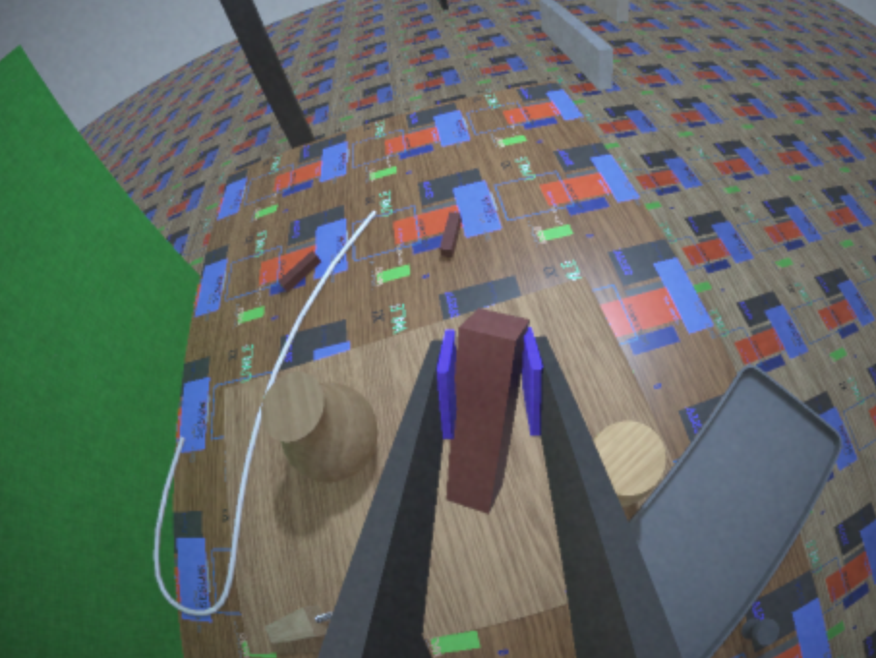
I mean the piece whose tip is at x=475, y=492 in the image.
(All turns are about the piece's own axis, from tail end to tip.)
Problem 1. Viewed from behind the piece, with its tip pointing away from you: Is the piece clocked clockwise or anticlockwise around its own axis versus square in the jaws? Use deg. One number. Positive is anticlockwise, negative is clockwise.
-19.6
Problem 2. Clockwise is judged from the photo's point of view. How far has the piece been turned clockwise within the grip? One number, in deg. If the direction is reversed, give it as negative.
+19.6
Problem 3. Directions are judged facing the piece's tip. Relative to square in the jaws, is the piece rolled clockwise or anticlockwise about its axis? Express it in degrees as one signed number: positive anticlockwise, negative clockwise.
+19.6
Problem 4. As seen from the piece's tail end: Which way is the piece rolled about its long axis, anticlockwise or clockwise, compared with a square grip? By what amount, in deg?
19.6 deg clockwise
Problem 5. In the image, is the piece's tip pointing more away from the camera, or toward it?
away
